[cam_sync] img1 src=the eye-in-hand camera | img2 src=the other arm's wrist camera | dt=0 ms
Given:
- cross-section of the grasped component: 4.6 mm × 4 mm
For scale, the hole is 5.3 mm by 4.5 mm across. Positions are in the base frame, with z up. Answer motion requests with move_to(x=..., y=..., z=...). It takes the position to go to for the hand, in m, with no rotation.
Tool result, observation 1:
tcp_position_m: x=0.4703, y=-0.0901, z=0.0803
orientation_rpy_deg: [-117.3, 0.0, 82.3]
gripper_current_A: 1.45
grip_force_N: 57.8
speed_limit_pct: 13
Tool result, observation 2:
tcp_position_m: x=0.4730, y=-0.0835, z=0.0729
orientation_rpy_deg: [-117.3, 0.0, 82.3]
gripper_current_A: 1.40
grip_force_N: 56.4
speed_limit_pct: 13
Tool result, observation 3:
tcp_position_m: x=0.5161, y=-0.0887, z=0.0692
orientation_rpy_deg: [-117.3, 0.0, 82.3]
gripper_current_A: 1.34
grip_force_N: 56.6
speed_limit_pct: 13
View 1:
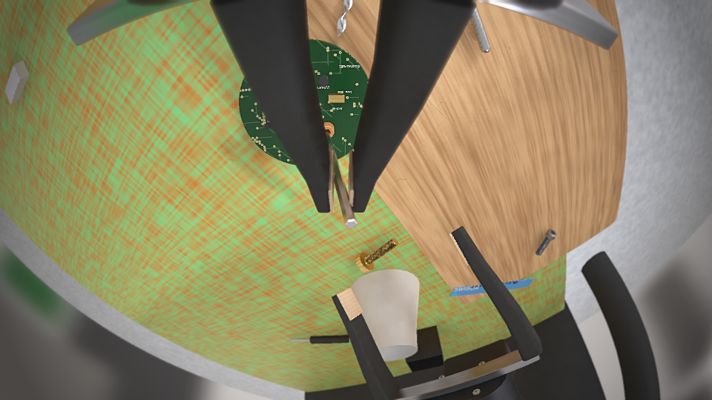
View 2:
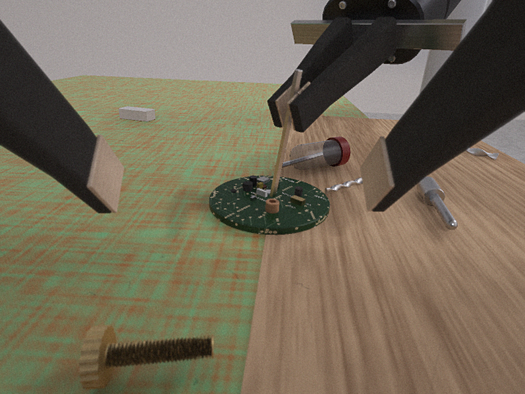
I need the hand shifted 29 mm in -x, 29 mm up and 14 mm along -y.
move_to(x=0.4871, y=-0.1027, z=0.0982)
